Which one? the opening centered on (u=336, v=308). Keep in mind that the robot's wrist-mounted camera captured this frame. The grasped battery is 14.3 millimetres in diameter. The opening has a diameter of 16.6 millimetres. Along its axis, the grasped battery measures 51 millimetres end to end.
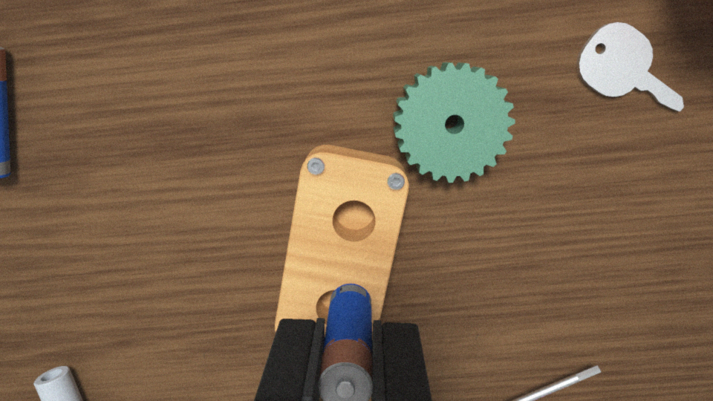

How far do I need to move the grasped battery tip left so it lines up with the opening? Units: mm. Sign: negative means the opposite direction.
5.0

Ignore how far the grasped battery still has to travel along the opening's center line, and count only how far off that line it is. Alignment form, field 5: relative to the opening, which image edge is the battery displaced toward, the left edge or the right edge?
Right edge

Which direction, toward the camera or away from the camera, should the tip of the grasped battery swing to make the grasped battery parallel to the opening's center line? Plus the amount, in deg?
0°

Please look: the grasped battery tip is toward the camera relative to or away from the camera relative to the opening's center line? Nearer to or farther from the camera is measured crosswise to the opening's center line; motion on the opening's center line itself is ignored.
Toward

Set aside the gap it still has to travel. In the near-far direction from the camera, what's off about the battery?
It's too near the camera.
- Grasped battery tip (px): x=350, y=302
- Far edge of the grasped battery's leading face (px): x=348, y=320
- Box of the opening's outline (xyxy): [315, 289, 357, 327]
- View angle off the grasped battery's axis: 26°
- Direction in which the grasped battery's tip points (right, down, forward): [0.02, -0.26, 0.97]
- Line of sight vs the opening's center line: 27°
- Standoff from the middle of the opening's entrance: 27.1 mm
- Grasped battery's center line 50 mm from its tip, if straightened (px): x=345, y=388
